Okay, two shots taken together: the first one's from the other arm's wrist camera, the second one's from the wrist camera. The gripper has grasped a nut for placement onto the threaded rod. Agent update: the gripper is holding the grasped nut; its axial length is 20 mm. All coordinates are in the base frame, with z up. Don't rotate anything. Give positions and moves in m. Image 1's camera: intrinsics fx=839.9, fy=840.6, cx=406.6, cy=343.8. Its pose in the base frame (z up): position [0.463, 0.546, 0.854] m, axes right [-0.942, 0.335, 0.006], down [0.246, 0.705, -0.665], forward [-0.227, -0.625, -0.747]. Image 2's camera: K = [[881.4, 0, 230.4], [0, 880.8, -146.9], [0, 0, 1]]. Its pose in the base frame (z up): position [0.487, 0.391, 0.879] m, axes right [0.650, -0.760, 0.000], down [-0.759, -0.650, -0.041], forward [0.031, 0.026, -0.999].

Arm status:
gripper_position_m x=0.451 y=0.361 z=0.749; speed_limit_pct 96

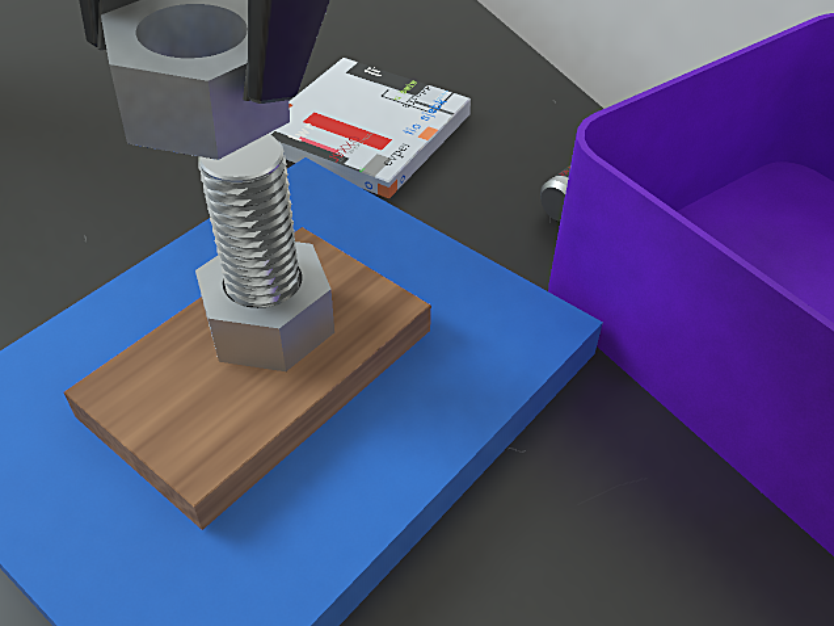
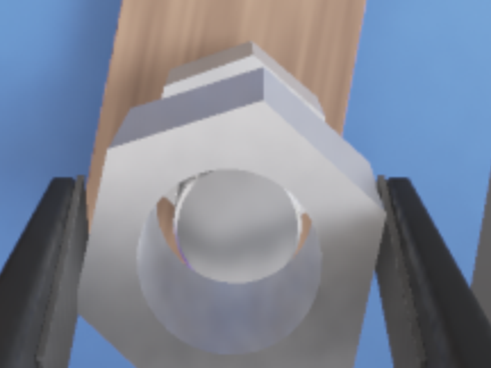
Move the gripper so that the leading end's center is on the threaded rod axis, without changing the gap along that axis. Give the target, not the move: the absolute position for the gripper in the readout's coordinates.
x=0.443 y=0.353 z=0.749
